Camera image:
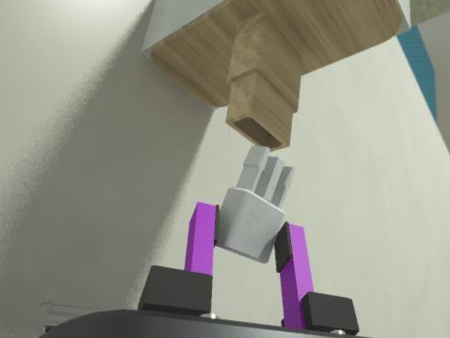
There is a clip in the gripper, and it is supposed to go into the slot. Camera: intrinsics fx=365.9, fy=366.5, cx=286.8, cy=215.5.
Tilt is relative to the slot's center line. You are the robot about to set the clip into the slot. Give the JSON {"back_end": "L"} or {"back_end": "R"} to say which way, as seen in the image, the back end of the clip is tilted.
{"back_end": "L"}

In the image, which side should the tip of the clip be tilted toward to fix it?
Left

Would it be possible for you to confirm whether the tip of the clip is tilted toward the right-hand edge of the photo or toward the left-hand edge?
It is tilted toward the right-hand edge.

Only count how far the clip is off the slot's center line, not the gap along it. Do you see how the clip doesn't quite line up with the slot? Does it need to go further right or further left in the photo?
It needs to go further left.

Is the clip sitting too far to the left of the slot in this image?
No

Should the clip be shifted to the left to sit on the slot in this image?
Yes

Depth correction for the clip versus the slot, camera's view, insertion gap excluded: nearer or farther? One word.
farther

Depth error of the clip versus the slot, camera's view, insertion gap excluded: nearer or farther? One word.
nearer

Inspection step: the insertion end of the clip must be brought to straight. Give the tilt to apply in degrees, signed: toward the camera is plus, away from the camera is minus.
-12°

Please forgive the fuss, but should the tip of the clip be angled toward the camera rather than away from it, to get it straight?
No

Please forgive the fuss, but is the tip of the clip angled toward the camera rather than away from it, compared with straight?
Yes
